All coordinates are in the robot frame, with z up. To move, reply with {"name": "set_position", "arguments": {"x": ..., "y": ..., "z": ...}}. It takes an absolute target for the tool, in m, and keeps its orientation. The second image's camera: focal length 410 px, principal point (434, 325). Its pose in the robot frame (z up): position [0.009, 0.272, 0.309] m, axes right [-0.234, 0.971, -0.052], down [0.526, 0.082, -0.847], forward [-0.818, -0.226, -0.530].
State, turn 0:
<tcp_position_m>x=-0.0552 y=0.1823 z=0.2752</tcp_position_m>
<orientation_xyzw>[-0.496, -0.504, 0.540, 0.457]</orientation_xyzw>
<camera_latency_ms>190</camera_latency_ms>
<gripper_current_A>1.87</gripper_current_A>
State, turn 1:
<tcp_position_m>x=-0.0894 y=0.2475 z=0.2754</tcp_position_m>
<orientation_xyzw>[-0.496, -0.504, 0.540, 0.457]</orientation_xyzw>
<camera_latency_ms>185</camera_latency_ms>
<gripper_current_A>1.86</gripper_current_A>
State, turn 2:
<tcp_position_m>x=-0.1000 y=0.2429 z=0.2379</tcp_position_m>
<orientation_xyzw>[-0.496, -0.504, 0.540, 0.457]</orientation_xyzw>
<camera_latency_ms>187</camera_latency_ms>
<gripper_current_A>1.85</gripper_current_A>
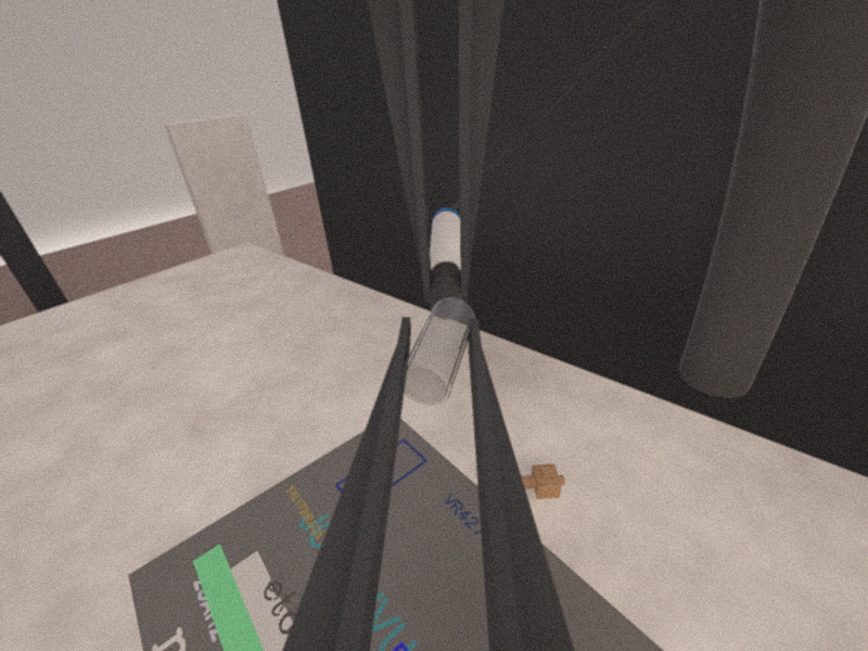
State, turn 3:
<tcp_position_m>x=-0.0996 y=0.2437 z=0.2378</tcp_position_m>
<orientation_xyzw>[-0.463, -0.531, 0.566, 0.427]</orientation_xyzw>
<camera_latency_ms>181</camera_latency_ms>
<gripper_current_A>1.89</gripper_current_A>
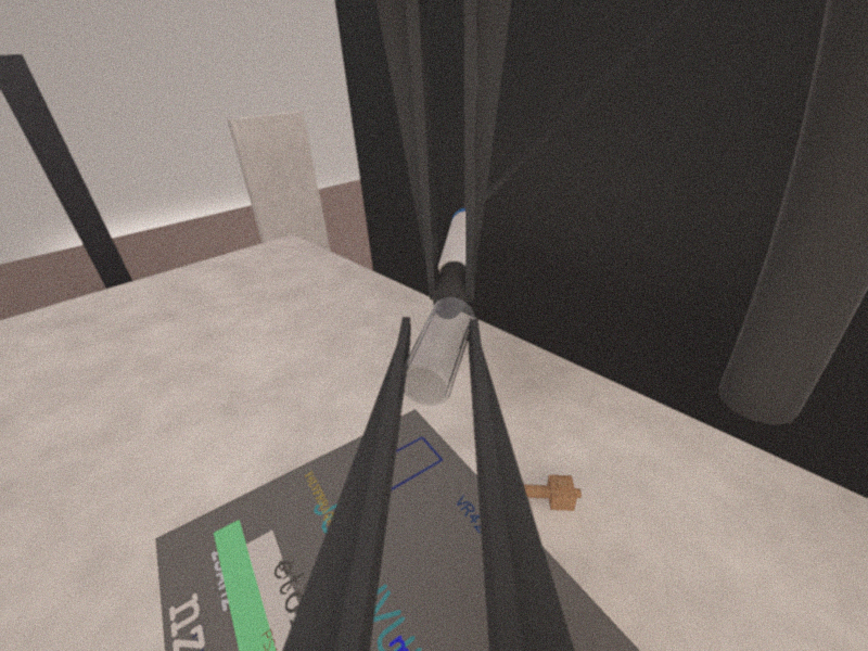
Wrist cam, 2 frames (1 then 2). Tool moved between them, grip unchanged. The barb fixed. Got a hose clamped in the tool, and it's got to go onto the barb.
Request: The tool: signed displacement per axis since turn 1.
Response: x=-0.0102 y=-0.0038 z=-0.0376
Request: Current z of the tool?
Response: 0.2378 m
